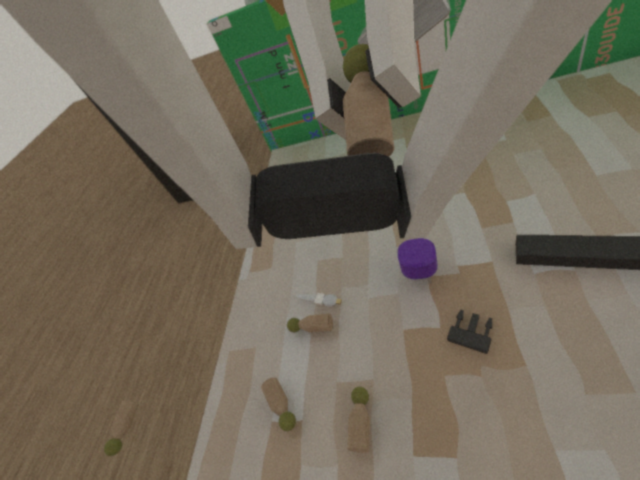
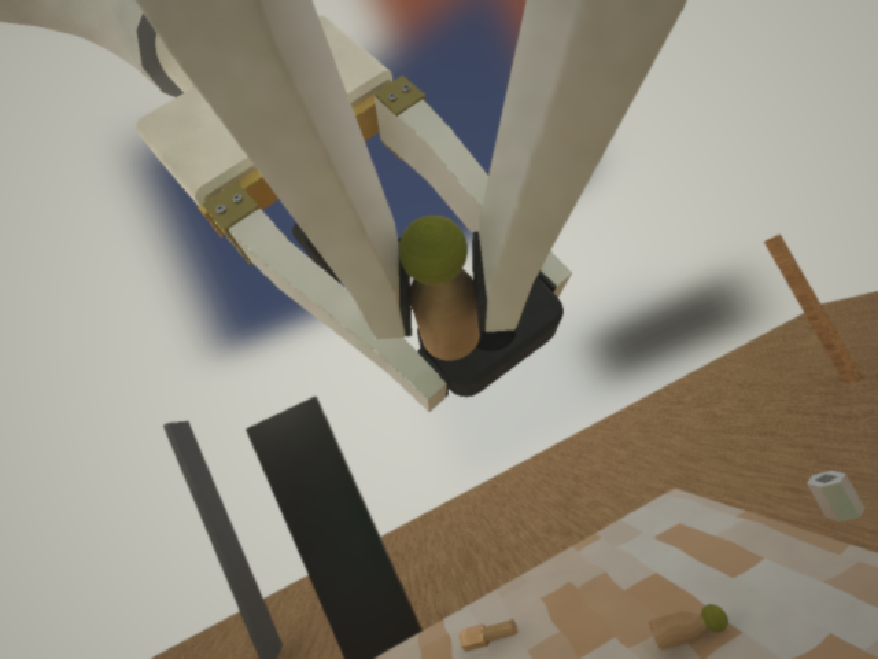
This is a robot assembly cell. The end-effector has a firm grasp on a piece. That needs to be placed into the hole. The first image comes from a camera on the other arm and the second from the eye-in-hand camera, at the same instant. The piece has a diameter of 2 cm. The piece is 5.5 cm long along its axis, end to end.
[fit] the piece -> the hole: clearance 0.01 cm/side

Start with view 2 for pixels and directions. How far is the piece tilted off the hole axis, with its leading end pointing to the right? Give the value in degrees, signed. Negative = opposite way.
4.9
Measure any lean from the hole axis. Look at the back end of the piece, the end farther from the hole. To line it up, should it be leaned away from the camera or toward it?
Toward it
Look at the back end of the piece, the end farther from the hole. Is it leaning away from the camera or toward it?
Away
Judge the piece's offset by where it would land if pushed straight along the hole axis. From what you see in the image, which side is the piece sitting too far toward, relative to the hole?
The left
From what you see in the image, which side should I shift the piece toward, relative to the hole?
The right
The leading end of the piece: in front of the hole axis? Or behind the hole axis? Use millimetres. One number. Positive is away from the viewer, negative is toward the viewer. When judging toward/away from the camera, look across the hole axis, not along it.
-10
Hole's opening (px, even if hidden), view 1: [333, 183]
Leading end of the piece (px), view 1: [370, 152]
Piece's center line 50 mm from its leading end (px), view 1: [361, 59]
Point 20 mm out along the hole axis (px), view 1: [330, 145]
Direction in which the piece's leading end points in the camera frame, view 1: [0.04, 0.95, -0.31]
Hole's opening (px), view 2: [490, 326]
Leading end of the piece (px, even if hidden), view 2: [450, 334]
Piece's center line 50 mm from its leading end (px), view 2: [431, 241]
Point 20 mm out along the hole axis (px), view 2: [493, 301]
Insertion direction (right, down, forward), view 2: [0.04, 0.42, 0.91]
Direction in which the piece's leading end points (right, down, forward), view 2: [0.12, 0.48, 0.87]
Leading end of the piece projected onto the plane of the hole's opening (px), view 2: [451, 348]
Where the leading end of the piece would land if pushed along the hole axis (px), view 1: [373, 176]
